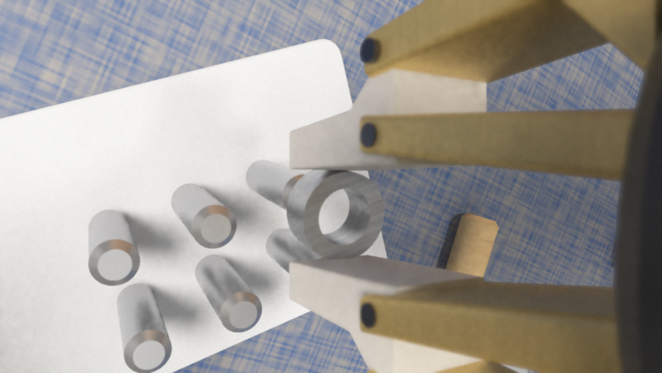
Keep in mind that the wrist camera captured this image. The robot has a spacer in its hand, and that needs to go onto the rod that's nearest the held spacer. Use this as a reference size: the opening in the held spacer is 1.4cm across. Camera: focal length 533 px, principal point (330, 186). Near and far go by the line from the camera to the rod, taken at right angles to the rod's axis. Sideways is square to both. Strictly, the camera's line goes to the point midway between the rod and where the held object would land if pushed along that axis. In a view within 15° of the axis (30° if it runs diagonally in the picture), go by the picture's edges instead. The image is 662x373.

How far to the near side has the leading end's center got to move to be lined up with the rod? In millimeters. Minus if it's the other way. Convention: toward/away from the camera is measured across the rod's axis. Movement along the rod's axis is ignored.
+3.3
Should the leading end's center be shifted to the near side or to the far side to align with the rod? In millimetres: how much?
near side, 3.3 mm
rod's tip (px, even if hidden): (305, 196)
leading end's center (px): (325, 208)
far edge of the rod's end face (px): (316, 202)
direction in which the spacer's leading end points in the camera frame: [-0.42, -0.15, 0.90]
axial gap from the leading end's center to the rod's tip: 7.8 mm
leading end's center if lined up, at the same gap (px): (316, 201)
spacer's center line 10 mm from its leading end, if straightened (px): (341, 215)
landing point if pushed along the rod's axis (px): (314, 202)
